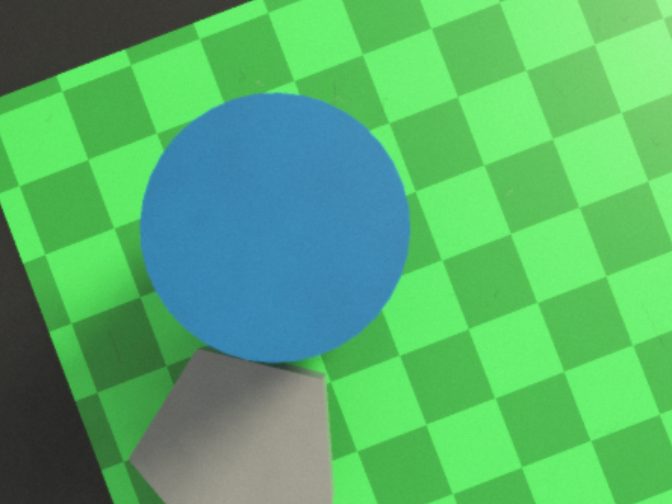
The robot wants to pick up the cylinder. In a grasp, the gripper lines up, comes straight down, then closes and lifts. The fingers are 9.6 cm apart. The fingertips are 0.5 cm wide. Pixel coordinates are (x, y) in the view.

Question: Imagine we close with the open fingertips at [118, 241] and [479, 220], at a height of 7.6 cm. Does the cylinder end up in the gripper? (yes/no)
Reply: yes
